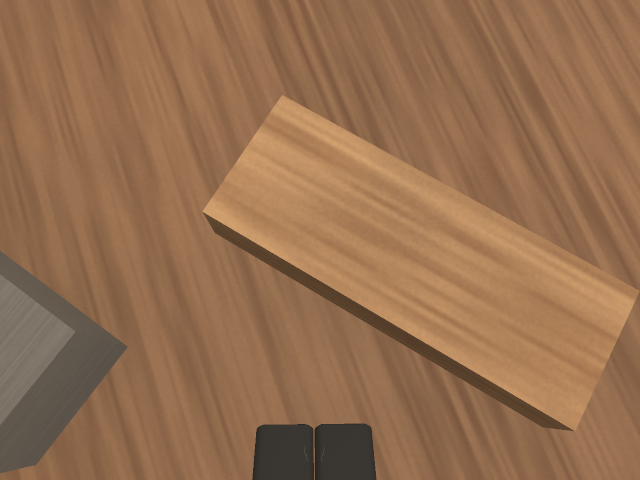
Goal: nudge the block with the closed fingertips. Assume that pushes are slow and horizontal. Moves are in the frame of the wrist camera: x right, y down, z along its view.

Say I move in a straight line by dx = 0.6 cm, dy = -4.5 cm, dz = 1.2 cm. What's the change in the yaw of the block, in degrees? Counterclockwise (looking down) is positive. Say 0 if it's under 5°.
-32
